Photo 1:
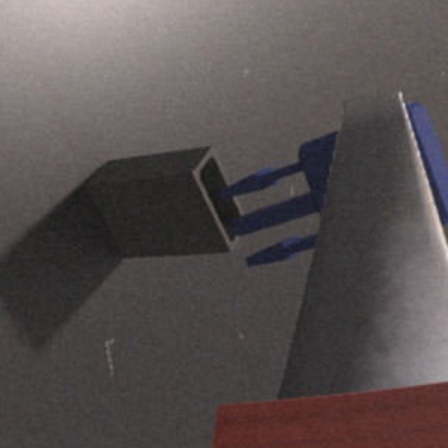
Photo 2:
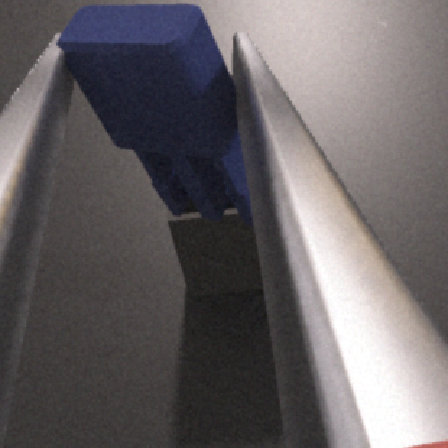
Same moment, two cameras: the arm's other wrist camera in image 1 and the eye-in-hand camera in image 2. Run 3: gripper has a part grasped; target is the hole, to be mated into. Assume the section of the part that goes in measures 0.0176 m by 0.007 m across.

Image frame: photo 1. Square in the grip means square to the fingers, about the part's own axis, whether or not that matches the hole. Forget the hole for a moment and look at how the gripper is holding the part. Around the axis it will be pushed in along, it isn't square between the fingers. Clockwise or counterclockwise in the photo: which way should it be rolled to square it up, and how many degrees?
counterclockwise, 25 degrees
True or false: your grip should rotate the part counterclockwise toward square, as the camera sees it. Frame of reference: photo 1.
True
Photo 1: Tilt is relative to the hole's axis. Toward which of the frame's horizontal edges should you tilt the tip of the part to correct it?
Toward the top edge
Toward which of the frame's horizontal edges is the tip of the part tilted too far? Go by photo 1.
Toward the bottom edge
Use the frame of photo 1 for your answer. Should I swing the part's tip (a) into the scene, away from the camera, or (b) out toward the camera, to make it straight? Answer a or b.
b
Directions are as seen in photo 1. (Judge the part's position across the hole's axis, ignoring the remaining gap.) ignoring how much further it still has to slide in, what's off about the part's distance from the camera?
it's too close
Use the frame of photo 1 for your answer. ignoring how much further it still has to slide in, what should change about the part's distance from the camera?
make it farther
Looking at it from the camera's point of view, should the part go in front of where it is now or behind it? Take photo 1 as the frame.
behind
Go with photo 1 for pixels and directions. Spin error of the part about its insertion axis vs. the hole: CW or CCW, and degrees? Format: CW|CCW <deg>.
CW 24
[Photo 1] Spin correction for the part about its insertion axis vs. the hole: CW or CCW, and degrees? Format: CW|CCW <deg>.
CCW 24
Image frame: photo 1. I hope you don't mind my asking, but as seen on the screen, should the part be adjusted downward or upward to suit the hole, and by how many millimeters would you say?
Upward, 5.5 mm
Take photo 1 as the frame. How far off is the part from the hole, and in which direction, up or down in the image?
5.5 mm down
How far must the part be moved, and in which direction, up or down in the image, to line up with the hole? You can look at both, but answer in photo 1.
5.5 mm up
